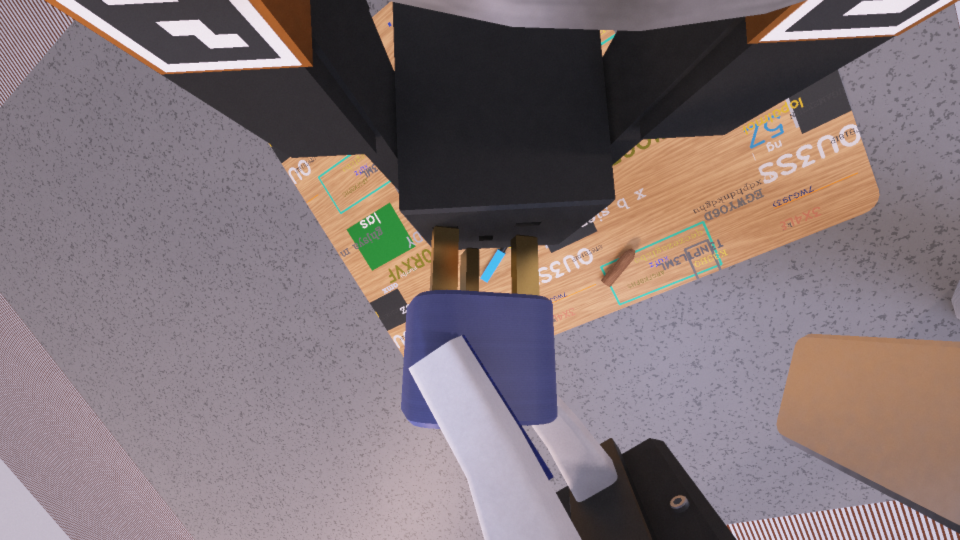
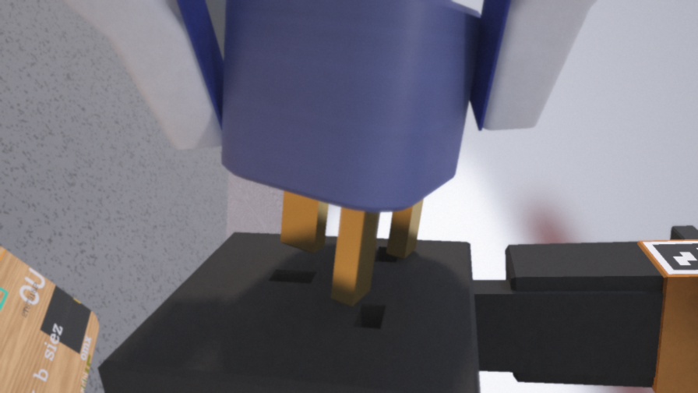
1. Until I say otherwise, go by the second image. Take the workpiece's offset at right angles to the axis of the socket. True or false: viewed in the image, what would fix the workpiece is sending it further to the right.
False
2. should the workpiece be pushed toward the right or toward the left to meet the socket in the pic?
toward the left
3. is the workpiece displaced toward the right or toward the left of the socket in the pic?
toward the right
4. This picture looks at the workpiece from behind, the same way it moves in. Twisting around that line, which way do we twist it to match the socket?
Counterclockwise.
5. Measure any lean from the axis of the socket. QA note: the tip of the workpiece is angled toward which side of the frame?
Left
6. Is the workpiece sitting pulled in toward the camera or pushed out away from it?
Pushed out away from the camera, 3 mm.
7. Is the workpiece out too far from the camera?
Yes
